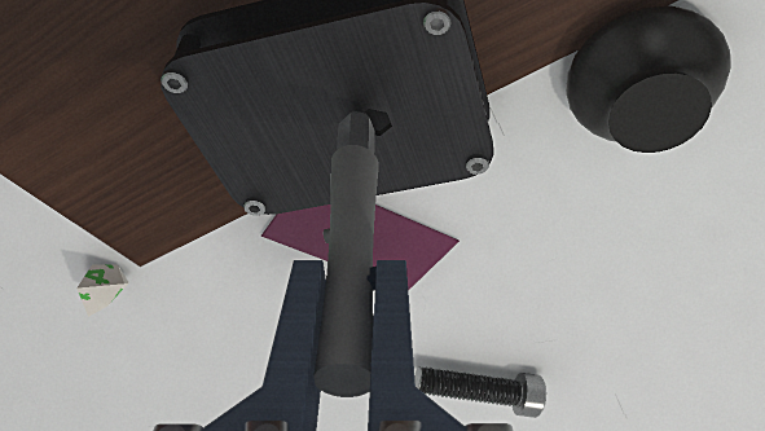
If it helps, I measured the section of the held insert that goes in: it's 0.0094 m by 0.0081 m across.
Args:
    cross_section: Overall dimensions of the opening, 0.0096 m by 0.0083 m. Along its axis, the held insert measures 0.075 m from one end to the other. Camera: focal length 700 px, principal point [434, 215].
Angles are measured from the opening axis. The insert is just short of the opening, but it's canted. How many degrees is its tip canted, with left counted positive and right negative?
+2°
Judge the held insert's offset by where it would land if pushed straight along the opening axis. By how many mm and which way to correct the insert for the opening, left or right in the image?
4.5 mm right
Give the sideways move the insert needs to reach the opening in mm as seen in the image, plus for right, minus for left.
+4.5 mm
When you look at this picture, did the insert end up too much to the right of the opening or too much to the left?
left
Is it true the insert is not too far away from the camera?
Yes
